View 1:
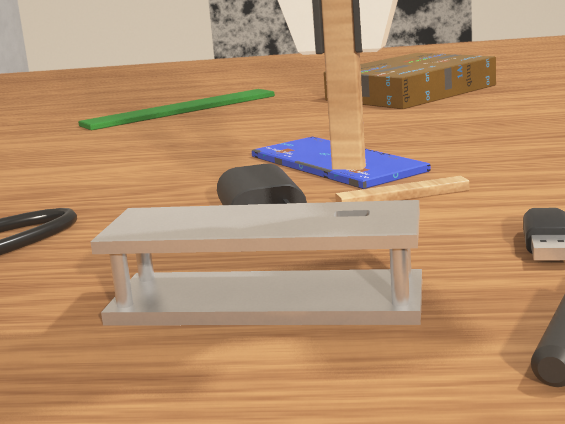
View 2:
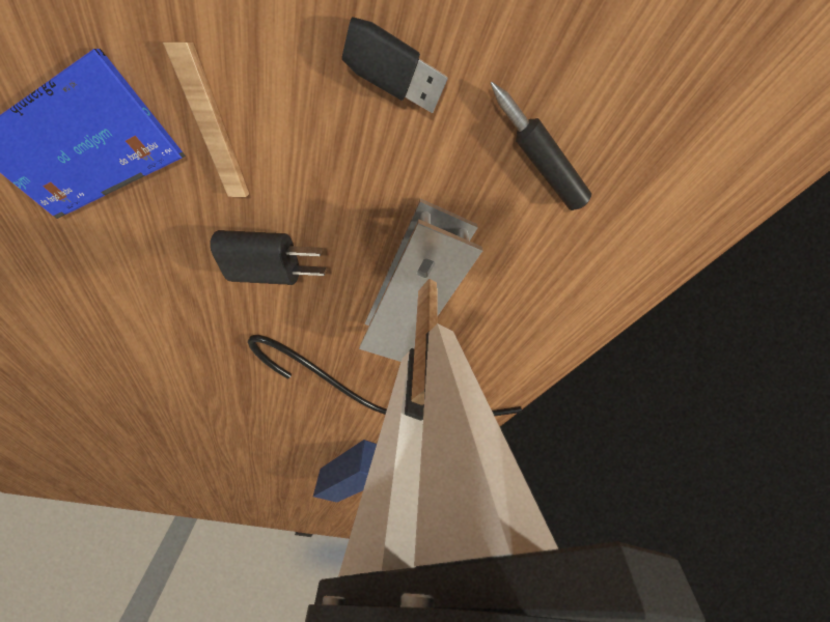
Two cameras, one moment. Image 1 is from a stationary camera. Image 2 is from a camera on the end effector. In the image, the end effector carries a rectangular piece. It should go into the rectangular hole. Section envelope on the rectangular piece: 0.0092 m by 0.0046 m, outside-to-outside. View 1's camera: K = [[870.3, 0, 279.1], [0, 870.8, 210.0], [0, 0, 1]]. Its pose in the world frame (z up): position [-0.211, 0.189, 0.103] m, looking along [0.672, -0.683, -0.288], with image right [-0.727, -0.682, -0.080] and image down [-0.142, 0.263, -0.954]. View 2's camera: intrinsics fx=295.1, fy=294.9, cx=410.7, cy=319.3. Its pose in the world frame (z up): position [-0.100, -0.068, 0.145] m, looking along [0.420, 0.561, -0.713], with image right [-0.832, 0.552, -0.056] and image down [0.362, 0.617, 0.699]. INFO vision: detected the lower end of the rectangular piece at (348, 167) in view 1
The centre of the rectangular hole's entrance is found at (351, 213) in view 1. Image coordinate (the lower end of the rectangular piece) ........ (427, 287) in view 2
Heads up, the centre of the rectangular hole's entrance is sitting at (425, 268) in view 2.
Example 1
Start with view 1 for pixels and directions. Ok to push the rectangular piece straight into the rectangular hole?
No. Twist the rectangular piece 9° anticlockwise, as seen from its tail end. Move the rectangular piece 1.2 mm further from the camera. Then push it straight in.
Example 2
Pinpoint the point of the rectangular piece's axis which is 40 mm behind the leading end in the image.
(340, 26)
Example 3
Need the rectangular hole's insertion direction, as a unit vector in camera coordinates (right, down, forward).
[0.08, 0.95, 0.29]
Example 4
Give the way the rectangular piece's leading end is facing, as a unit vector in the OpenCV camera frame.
[0.08, 0.95, 0.29]
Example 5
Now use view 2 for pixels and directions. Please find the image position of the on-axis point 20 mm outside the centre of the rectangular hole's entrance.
(424, 295)
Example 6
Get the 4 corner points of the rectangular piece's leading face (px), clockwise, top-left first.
(429, 278), (437, 283), (425, 296), (417, 291)
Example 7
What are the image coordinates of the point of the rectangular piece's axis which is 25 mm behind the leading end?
(426, 327)
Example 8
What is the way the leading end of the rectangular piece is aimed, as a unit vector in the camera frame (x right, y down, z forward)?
[0.06, -0.70, 0.71]
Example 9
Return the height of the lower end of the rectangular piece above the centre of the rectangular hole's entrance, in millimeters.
14.2 mm
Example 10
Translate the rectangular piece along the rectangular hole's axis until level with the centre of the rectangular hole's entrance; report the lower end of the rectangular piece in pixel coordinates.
(427, 269)
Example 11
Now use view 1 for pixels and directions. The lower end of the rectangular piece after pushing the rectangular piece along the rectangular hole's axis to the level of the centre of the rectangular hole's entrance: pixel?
(351, 214)
